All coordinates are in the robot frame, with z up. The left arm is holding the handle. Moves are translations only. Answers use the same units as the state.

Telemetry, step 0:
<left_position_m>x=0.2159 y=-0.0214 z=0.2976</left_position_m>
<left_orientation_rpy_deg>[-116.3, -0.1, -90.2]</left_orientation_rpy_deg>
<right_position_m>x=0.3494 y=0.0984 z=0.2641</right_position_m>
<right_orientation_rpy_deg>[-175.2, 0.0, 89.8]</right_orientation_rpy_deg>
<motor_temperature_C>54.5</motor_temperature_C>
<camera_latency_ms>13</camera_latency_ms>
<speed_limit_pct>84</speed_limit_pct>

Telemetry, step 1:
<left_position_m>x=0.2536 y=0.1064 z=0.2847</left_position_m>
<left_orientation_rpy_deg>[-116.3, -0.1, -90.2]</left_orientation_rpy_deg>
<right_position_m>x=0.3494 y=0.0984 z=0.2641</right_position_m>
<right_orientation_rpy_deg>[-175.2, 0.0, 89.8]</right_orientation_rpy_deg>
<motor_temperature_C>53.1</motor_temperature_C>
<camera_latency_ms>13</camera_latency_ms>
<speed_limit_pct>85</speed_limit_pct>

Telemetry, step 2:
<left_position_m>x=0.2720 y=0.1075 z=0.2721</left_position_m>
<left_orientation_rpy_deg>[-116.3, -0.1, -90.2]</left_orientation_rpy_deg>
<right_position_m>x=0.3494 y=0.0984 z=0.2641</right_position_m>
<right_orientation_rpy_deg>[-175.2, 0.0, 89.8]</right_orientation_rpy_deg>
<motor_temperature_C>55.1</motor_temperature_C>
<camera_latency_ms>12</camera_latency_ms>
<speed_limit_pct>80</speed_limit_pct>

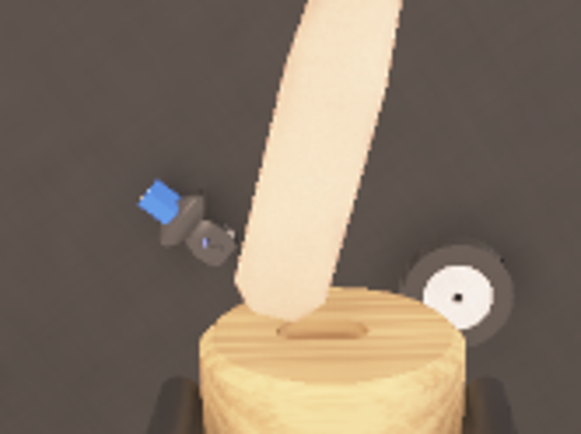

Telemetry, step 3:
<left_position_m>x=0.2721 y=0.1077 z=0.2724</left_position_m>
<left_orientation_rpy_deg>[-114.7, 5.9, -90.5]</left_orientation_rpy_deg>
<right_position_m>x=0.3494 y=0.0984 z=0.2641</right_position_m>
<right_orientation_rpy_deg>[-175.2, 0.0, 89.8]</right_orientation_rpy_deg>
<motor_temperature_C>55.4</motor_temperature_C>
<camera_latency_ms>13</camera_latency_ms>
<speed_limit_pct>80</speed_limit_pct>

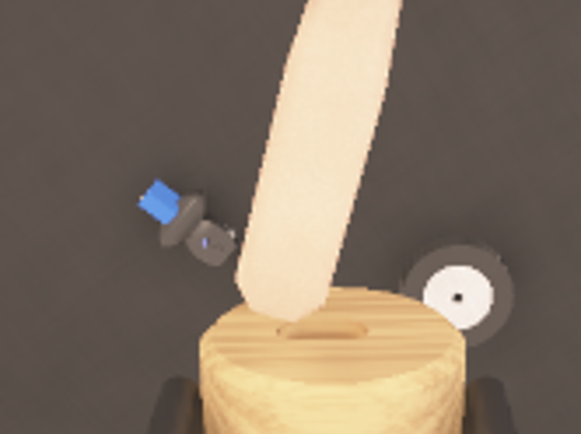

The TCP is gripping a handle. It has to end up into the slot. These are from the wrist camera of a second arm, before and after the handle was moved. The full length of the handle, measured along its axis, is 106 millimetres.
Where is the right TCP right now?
x=0.3494 y=0.0984 z=0.2641
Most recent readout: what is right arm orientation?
[-175.2, 0.0, 89.8]
